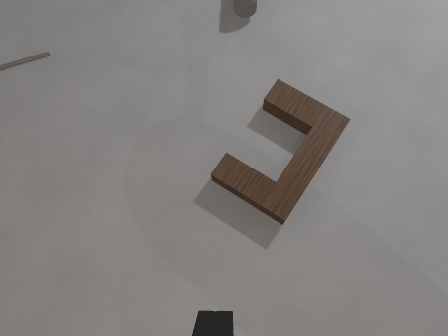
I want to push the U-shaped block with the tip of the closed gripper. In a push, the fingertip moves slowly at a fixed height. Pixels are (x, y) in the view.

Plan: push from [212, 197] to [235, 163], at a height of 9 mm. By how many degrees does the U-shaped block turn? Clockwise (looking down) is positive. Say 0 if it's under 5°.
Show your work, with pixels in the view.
In the view, it goes mostly up.
The center of mass is at [287, 154].
The push's line passes left of the center of mass.
Pushing up, left of the center of mass, turns it clockwise.
Answer: 14
